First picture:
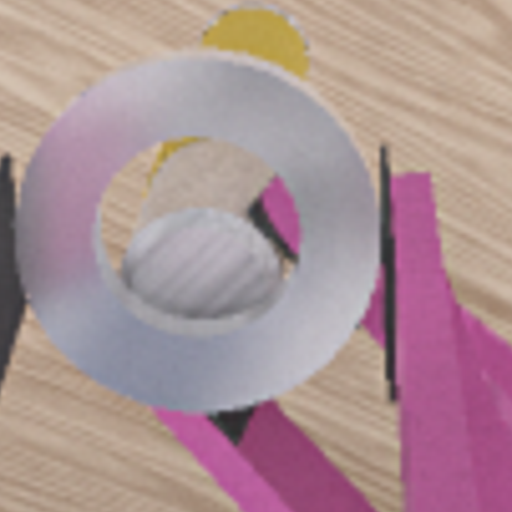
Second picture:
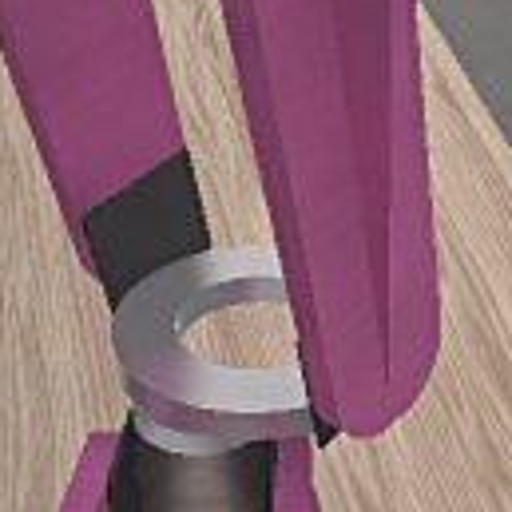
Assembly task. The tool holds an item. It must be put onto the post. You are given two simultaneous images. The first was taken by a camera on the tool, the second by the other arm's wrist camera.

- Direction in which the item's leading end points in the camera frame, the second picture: [0.00, 0.88, 0.47]
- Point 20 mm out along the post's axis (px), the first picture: (183, 362)
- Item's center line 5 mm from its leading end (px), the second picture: (258, 320)
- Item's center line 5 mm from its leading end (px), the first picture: (197, 237)
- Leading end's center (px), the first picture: (201, 223)
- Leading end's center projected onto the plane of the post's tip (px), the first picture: (204, 211)
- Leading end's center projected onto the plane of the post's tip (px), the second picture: (259, 368)
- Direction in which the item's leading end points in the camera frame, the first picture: [0.01, -0.12, 0.99]
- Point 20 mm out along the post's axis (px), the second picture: (195, 287)
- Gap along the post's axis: 4.1 mm
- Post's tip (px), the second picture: (202, 396)
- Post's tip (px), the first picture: (199, 293)
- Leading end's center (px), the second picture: (258, 347)
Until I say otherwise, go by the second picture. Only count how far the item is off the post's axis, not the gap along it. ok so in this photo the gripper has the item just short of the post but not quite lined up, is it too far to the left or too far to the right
too far to the right
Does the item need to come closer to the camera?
Yes.
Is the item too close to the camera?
No.
